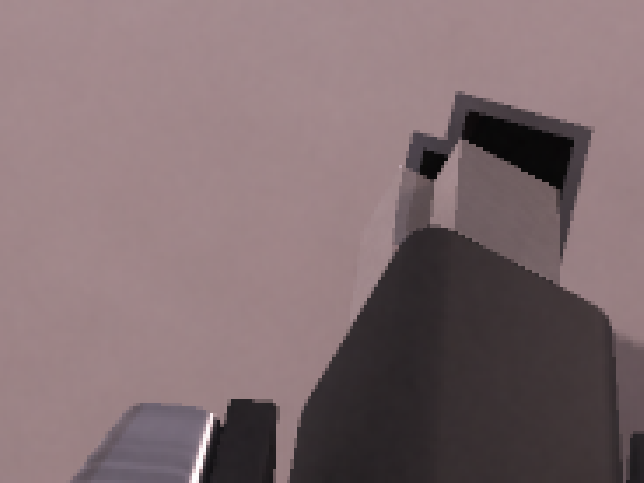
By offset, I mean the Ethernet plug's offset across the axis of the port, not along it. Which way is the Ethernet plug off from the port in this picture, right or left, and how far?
Left, 1 mm
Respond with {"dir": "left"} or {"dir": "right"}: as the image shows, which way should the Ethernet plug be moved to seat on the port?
{"dir": "right"}
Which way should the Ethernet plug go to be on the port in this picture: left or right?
right
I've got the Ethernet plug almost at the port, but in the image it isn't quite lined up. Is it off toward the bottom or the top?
top
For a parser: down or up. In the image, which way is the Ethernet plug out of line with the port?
up
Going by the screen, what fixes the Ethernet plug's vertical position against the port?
Bring it lower
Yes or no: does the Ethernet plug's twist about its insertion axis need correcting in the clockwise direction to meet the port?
No
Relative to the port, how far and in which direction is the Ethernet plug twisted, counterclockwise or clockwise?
It's twisted 16° clockwise.
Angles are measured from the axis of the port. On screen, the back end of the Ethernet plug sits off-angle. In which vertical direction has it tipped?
Down
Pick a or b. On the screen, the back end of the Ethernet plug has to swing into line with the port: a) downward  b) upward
b
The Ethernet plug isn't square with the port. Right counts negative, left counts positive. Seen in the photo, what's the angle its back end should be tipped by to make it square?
5°
